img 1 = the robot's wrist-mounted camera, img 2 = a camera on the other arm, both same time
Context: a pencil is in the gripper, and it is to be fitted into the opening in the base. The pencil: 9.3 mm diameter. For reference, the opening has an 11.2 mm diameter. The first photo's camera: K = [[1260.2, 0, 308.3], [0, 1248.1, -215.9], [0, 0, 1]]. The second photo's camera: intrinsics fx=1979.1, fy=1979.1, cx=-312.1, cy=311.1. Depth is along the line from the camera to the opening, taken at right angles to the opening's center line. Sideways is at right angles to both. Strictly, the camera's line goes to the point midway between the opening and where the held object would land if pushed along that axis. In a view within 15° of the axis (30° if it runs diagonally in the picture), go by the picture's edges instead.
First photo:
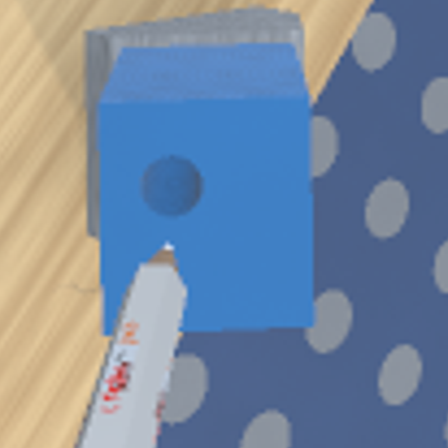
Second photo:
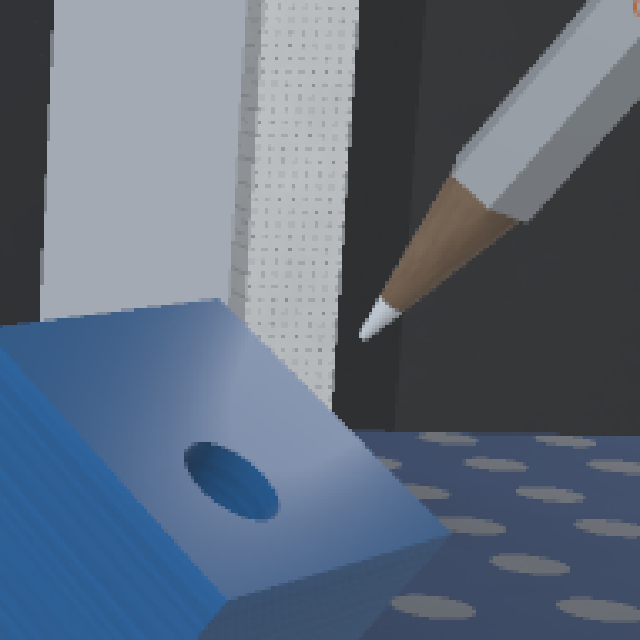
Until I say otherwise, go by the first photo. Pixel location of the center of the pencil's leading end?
(168, 246)
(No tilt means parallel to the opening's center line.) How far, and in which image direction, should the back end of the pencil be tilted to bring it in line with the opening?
3° to the right
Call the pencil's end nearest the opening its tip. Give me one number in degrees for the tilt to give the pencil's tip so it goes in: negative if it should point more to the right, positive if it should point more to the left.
+3°
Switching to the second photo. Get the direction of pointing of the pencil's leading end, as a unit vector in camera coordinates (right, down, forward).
[-0.41, 0.71, 0.58]
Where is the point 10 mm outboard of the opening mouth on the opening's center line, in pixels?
(285, 412)
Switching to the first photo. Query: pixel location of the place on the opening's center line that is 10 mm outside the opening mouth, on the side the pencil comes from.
(169, 203)
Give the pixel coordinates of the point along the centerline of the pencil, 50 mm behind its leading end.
(132, 381)
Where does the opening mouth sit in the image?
(171, 186)
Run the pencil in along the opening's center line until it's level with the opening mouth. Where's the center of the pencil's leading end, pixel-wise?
(172, 209)
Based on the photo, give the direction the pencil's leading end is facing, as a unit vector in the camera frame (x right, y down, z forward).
[-0.02, 0.03, 1.00]
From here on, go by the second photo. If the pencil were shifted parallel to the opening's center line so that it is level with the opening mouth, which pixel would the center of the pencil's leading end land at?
(253, 474)
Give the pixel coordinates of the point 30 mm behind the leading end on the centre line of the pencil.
(563, 107)
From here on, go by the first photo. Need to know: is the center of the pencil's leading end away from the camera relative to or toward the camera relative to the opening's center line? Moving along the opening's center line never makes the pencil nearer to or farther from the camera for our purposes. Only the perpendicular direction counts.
away
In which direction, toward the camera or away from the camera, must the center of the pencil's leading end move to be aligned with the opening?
toward
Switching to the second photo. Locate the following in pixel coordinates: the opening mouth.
(231, 480)
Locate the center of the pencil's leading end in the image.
(362, 337)
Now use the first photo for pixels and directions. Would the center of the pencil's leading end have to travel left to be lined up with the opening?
yes
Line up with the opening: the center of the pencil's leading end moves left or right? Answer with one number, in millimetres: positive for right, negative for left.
-0.7
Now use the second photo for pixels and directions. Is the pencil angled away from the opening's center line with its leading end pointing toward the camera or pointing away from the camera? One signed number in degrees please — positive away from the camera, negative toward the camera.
1
